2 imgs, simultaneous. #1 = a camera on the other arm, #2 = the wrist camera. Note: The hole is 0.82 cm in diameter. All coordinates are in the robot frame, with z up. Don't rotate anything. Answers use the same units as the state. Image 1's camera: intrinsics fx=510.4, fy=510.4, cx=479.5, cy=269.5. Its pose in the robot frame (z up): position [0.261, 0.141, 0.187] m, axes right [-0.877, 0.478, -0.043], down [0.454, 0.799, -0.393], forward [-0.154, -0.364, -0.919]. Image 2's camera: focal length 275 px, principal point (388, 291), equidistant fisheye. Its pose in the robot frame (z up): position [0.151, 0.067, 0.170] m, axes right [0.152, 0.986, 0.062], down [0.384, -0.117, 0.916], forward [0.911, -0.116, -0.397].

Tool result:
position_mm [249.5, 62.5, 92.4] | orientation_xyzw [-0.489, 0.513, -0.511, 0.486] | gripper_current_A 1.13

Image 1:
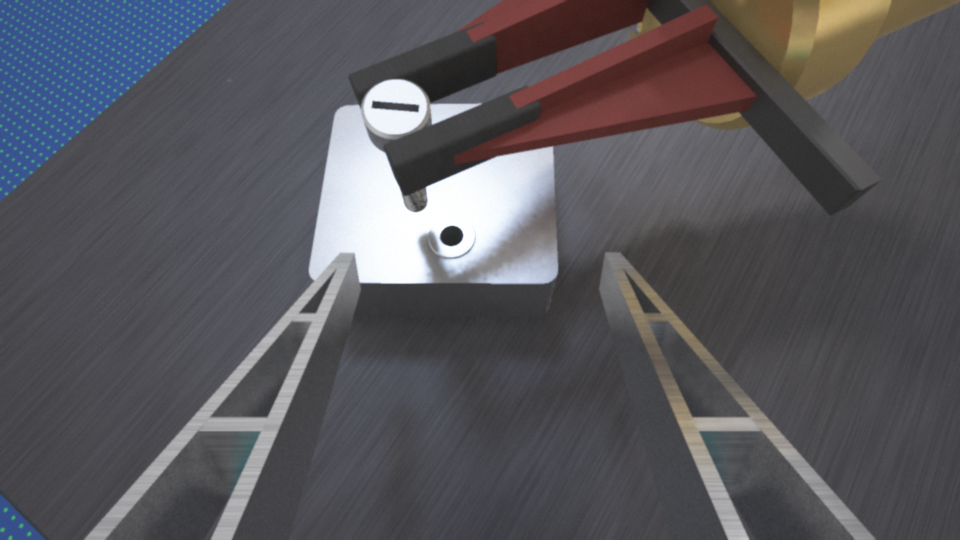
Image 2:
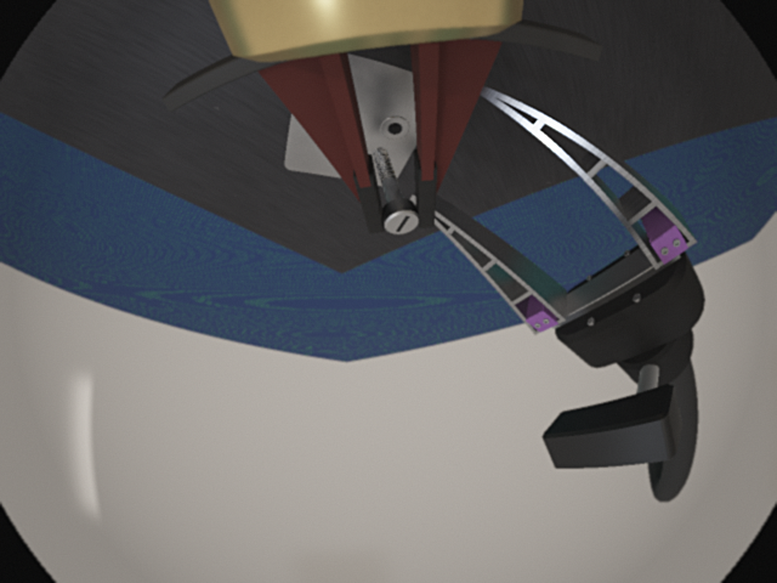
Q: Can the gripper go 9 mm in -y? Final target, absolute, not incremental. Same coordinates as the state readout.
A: [249.5, 53.5, 92.4]

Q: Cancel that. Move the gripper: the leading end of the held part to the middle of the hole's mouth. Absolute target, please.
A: [243.3, 72.6, 80.0]
